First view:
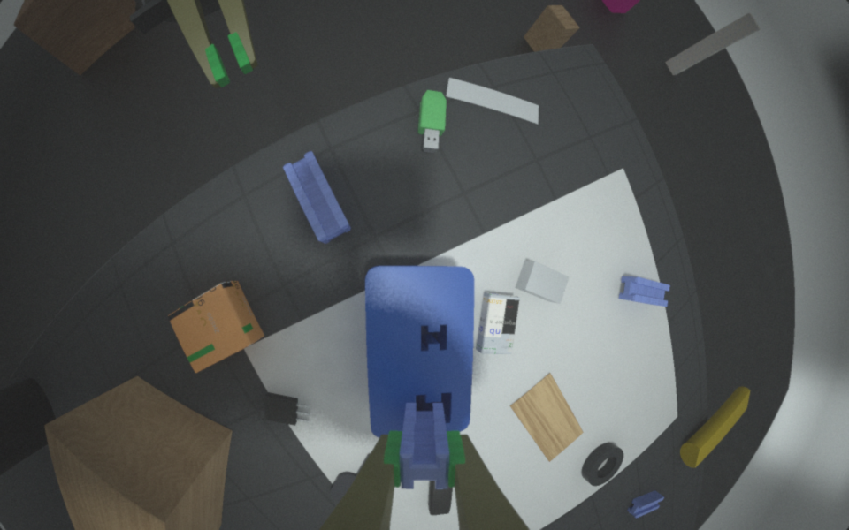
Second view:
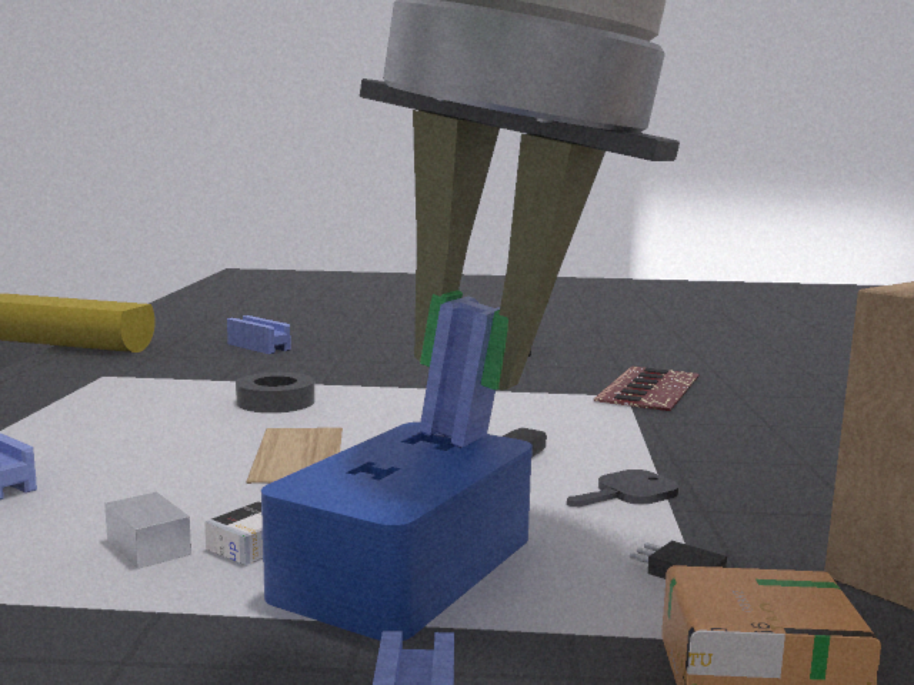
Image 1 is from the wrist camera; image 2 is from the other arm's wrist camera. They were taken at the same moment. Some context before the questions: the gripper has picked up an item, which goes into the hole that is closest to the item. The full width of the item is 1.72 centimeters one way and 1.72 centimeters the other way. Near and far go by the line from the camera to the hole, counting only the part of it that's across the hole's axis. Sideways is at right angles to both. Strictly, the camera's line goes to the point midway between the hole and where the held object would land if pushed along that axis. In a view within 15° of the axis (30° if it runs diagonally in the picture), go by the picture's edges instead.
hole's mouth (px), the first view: (433, 409)
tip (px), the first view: (424, 417)
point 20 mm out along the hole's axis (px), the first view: (442, 429)
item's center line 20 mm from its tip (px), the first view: (424, 437)
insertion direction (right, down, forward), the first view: [-0.18, 0.00, 0.98]
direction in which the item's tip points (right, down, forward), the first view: [0.00, 0.00, 1.00]
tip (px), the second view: (452, 435)
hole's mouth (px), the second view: (436, 439)
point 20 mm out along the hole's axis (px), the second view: (437, 382)
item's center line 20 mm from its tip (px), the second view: (463, 380)
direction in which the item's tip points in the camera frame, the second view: [-0.18, 0.94, 0.31]
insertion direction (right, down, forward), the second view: [-0.02, 0.97, 0.23]
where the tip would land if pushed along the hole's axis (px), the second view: (452, 439)
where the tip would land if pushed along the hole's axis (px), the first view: (423, 415)
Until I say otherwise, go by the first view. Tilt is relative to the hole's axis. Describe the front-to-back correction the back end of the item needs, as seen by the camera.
Leaning away from the camera
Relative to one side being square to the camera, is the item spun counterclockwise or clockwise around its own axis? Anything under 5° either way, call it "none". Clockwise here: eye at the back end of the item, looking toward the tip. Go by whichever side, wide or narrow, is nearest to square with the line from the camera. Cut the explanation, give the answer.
none
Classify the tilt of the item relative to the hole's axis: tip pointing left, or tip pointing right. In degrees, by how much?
9° right
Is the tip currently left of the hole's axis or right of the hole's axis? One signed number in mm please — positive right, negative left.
-5.5
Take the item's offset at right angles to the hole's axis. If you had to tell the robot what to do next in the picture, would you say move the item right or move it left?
I'd say move it right.
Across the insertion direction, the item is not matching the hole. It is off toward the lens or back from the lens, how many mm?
Back from the lens, 1.1 mm.
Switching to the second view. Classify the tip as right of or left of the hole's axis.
right
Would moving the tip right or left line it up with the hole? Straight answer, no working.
left
